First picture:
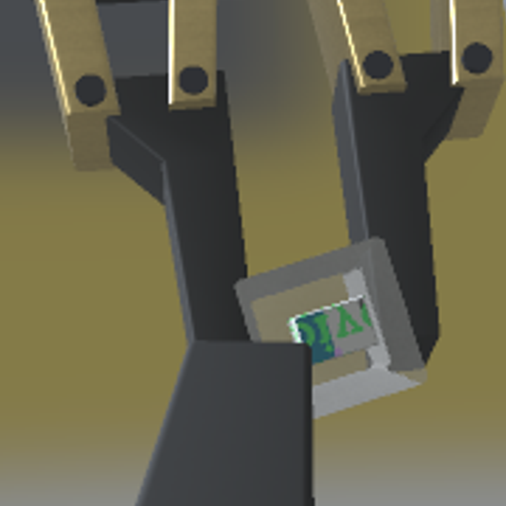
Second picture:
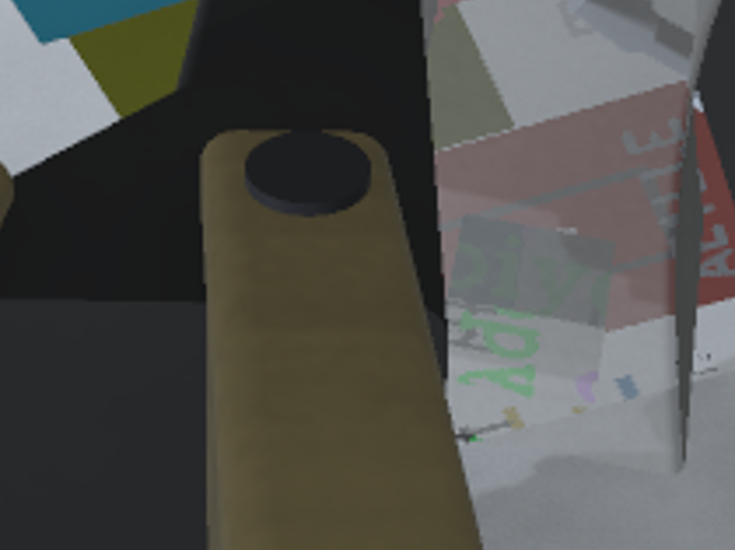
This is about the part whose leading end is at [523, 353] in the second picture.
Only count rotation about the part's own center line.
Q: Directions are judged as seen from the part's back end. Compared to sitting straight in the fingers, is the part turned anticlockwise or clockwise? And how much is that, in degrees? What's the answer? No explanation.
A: 12° clockwise
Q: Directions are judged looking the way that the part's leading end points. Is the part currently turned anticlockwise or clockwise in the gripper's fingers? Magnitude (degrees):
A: 12° clockwise
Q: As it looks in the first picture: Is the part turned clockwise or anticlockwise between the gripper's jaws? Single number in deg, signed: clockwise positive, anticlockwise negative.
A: -12
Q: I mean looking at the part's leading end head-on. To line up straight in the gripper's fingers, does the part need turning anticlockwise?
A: No
